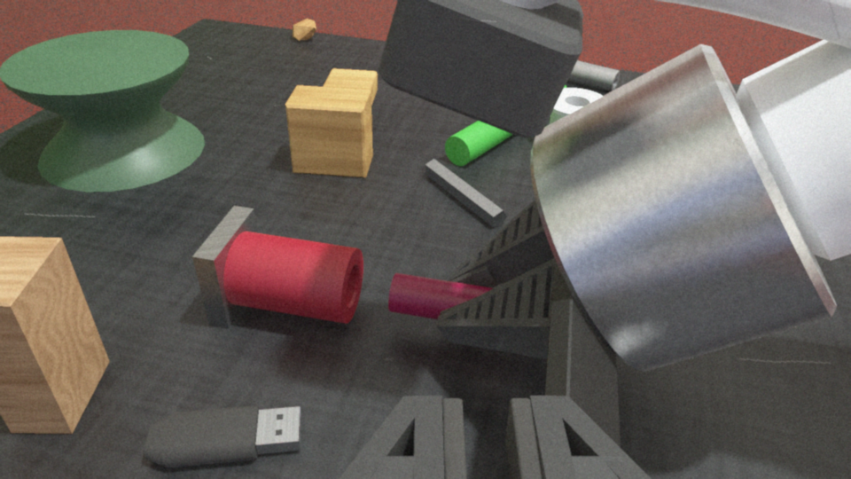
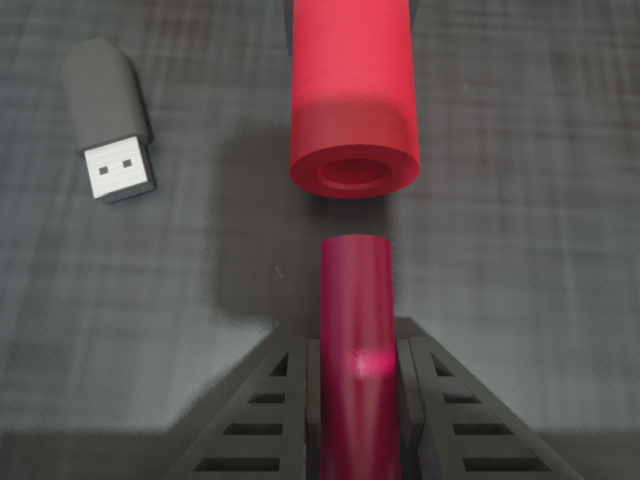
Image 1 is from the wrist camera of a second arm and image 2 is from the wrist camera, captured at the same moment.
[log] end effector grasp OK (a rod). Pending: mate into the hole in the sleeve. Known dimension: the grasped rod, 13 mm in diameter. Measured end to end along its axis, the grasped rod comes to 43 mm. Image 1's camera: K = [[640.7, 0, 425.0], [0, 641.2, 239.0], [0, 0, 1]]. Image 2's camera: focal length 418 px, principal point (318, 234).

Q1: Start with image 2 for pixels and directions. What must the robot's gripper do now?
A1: It's lined up and straight, so push it straight in.
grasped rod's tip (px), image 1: (393, 292)
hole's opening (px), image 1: (352, 285)
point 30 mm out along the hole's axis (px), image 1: (440, 299)
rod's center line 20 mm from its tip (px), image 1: (452, 302)
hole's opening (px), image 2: (354, 175)
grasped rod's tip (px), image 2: (355, 244)
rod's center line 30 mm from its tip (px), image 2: (358, 417)
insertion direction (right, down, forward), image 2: [0.00, -0.96, 0.28]
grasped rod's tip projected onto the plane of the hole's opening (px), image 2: (354, 175)
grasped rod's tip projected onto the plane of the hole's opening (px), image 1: (352, 285)
